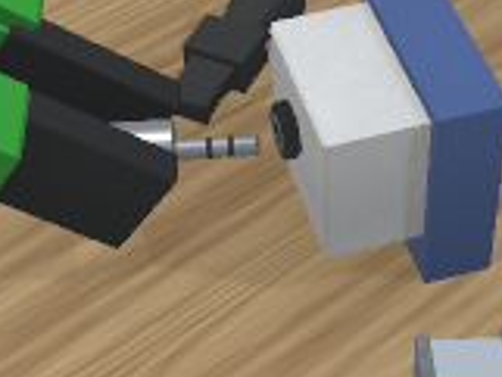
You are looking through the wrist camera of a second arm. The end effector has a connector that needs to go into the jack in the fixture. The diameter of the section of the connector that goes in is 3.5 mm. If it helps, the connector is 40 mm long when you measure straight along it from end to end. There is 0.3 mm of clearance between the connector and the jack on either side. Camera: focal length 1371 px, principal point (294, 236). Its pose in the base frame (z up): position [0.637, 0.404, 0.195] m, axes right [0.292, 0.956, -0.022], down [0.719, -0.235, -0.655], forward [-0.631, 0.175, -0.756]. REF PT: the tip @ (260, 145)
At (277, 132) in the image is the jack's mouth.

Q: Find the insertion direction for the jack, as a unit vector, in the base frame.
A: [0.00, 1.00, 0.00]
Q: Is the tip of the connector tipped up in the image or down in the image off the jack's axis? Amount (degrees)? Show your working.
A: Tip at (260, 145)
10 mm back along its center line: (199, 148)
If it were straight, that would be at (200, 158)
The difference has a component of 10.4 px up in the image
At about 6.16 px/mm, that's 10.4 / 6.16 = 1.7 mm
Its rear end leans asin(1.7 / 10) = 10° that way, so its tip points down in the image
=> down, 10 degrees
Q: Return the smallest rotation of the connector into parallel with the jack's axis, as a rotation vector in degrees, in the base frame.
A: [-2, 0, 15]
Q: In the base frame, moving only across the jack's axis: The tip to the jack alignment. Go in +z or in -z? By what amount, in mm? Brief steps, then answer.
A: Move down in the image ≈ -1.4 mm, along [0.72, 0.00, -0.70]
Move away from the camera ≈ -1.6 mm, along [-0.70, 0.00, -0.72]
z: -1.4 × -0.7 + -1.6 × -0.72 = 2.1 mm
=> +z, 2.1 mm
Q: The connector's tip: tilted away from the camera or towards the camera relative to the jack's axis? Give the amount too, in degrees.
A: Unclear from this view: somewhere between 36 degrees towards and 1 degree towards. I'd look again from closer, or from another side.
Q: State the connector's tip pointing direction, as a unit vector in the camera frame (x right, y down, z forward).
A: [1.00, -0.06, -0.02]
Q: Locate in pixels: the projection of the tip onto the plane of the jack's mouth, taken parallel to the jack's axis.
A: (277, 141)
